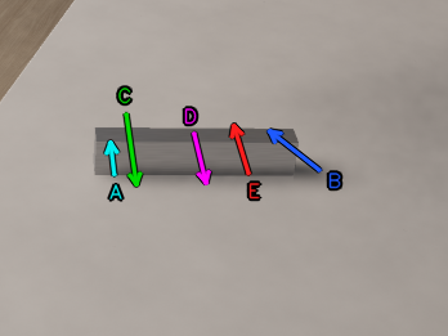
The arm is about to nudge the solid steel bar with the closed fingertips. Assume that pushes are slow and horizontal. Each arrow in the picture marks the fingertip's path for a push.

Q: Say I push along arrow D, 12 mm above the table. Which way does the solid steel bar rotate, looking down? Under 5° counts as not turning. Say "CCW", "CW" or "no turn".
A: CW
